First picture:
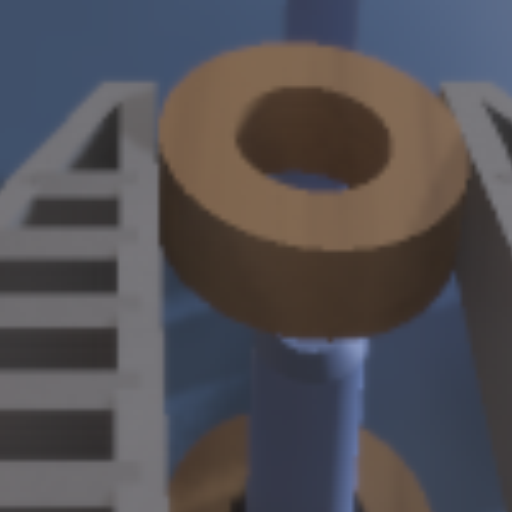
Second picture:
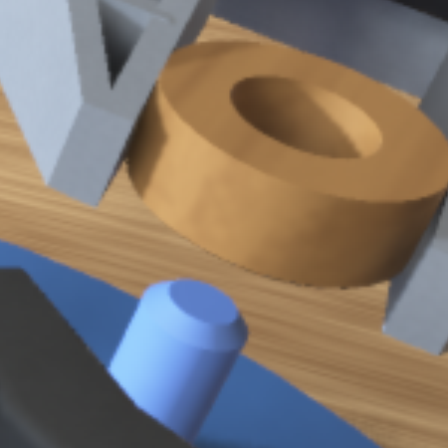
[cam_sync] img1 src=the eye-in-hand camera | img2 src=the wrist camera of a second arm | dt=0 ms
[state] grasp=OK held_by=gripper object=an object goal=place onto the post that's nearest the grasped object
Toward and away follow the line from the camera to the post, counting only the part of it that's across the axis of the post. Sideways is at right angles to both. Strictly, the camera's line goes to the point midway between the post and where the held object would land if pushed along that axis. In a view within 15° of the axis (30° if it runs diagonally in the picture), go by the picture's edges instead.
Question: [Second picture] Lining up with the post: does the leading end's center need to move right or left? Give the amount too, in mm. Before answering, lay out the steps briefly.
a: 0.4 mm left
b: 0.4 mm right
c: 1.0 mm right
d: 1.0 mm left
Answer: Leading end at [266, 203], post at [202, 301]
Gap along the axis ≈ 10.5 mm
Pushed straight on, it lands at [216, 302]
Its miss has a component of 12.3 px right
Scale that way ≈ 12.55 px/mm
Offset = 12.3 / 12.55 = 1.0 mm
So: d

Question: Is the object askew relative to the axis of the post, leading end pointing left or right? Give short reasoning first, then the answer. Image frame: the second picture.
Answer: Leading end at [266, 203]
10 mm back along its center line: [312, 99]
If it were straight, that would be at [317, 101]
The difference has a component of 4.9 px left
At about 13.5 px/mm, that's 4.9 / 13.5 = 0.4 mm
Its tail end leans asin(0.4 / 10) = 2° that way, so its leading end points right
So: right

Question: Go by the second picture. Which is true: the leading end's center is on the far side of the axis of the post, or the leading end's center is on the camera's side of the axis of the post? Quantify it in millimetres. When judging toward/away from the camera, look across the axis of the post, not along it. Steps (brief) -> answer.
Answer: The second picture: leading end at [266, 203], post at [202, 301]
The first picture: leading end at [303, 225], post at [309, 322]
Let g be the gap along the axis, d the offset away from the second picture's camera, and s the offset to the right in the second picture
s ≈ 1.0 mm
In the second picture it looks 9.4 mm out along the axis: 0.85 g + 0.52 d = 9.4
In the first picture it looks 6.8 mm out along the axis: 0.7 g - 0.7 d - 0.08 s = 6.8
Solving: g = 10.6 mm, d = 0.8 mm
So: far side, 0.8 mm
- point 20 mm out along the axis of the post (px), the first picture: [321, 118]
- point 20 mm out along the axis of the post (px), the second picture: [300, 105]
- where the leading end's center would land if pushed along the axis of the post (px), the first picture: [298, 329]

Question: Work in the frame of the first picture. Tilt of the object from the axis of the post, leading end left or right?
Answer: left

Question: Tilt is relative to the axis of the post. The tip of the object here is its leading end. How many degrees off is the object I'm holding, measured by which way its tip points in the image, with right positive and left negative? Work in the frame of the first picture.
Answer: -2°
